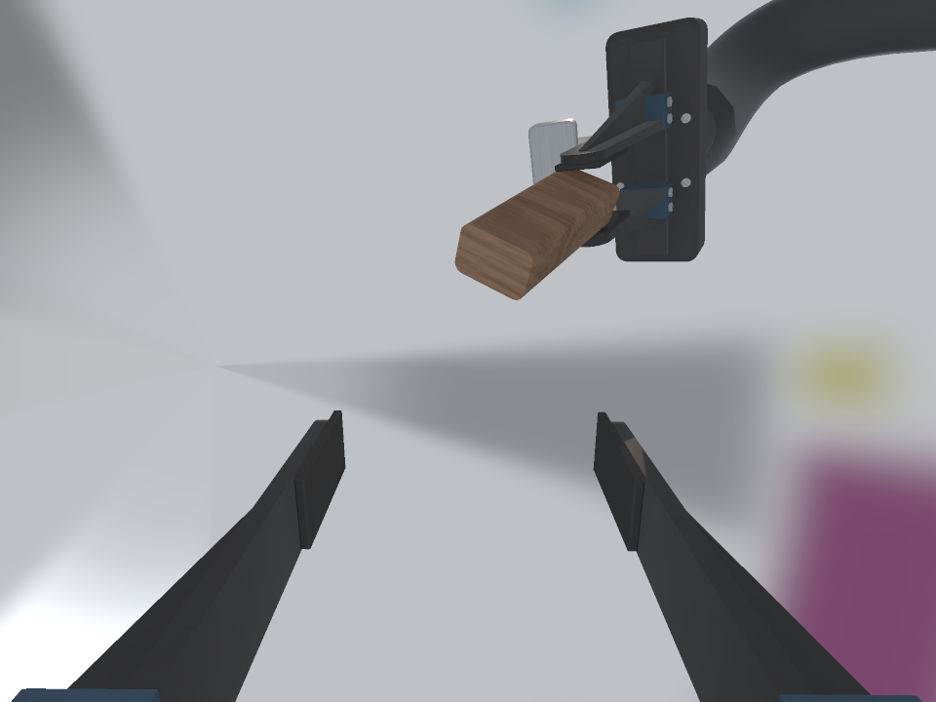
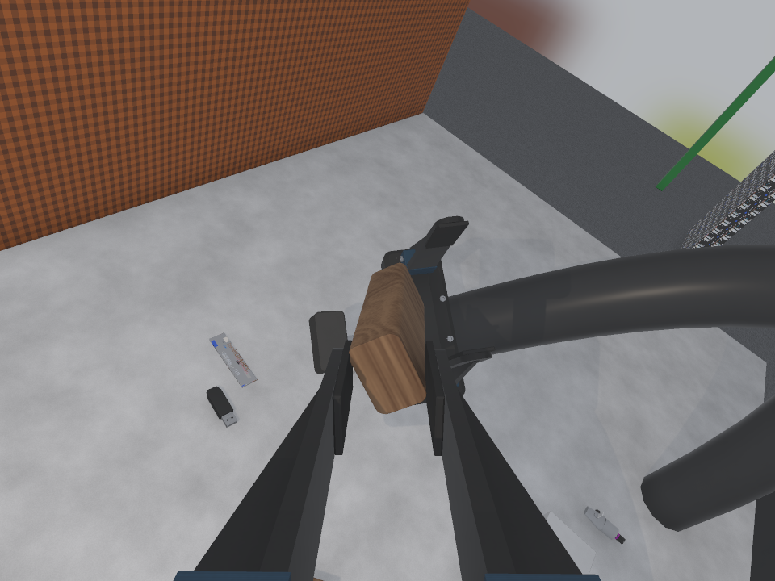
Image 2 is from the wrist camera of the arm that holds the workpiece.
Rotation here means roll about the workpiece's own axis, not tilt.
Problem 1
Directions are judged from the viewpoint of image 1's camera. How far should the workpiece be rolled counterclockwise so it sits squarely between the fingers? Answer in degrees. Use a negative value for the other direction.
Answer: 25
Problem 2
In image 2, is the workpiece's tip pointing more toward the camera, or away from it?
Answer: away
